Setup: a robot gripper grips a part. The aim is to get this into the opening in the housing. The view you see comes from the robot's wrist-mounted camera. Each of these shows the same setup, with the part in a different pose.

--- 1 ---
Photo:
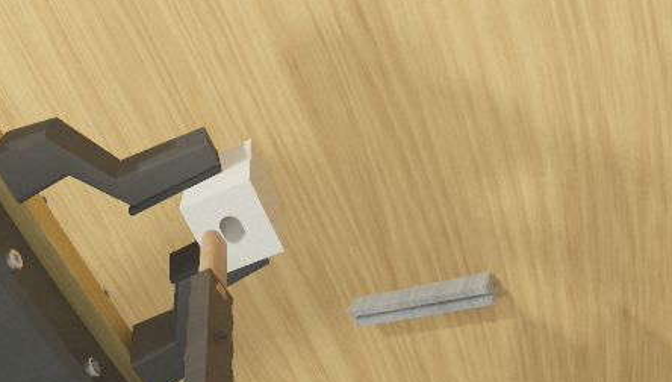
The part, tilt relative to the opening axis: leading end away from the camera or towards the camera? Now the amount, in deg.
Towards, 5°
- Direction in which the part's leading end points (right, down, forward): [-0.05, -0.60, 0.80]

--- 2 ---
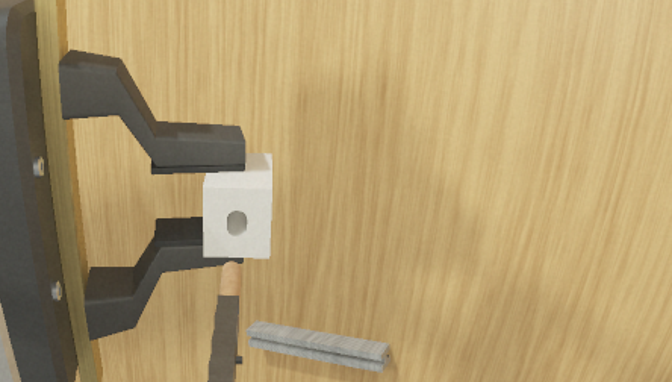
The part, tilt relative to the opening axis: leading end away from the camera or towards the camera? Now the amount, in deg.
0°
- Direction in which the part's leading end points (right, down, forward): [0.00, -0.50, 0.87]

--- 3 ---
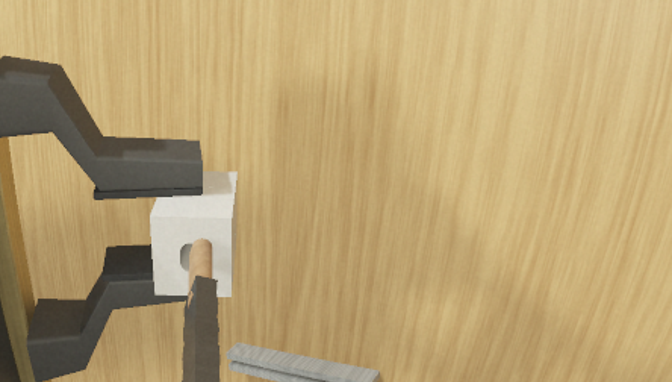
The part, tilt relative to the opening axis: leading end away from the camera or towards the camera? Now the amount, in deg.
Towards, 4°
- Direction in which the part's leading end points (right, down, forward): [-0.09, -0.57, 0.81]

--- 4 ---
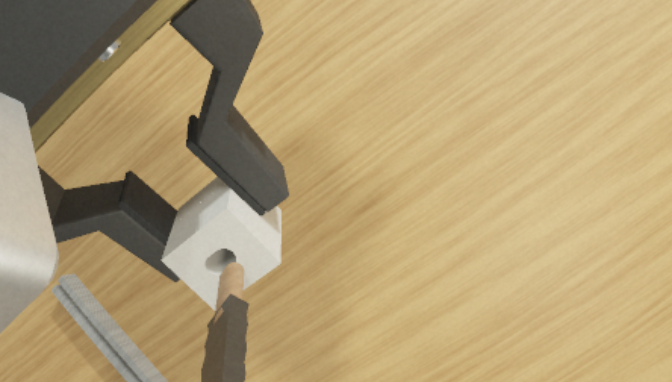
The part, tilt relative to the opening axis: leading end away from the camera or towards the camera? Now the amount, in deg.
Away, 1°
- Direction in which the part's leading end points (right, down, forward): [0.00, -0.50, 0.87]
